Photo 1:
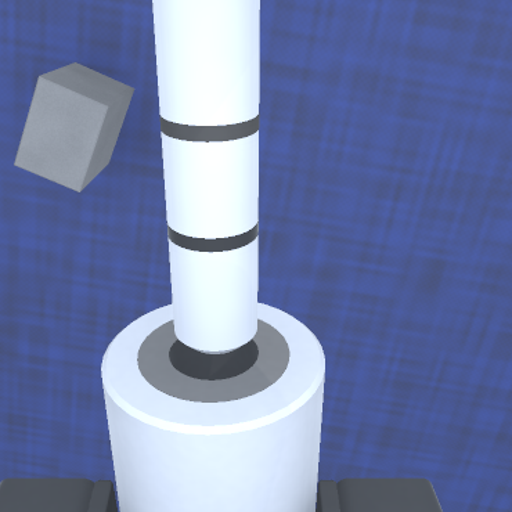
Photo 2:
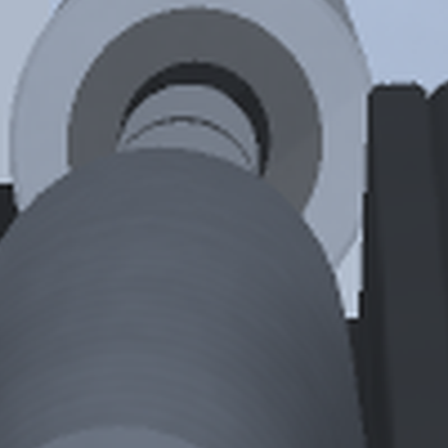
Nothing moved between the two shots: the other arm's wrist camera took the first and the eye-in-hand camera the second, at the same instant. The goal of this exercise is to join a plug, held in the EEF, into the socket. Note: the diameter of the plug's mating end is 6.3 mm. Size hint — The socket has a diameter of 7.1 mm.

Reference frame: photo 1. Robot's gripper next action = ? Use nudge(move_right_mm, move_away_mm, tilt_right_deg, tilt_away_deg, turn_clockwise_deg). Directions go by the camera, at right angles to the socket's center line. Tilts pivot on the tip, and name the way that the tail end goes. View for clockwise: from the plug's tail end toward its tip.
nudge(-0.2, 0.3, 0, 0, 0)
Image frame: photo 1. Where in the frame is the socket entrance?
x=213, y=352
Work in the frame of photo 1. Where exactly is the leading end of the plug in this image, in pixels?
x=216, y=336
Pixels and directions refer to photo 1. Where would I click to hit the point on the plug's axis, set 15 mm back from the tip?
x=210, y=149
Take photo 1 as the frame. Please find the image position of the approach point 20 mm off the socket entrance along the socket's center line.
x=205, y=97
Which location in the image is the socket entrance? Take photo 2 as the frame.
x=194, y=140
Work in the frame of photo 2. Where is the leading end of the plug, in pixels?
x=188, y=153
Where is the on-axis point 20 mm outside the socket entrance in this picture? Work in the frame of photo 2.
x=181, y=247
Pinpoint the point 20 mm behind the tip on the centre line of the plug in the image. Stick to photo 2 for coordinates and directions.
x=171, y=265
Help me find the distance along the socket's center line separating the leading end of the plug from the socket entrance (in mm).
2
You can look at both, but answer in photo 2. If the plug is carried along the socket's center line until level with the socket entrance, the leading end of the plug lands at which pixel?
x=189, y=146
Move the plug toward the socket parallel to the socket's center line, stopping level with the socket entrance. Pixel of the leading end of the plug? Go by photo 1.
x=216, y=354
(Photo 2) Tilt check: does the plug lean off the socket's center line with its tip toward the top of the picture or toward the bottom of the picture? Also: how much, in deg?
0°
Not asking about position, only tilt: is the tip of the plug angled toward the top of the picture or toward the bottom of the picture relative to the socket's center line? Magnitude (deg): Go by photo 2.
0°
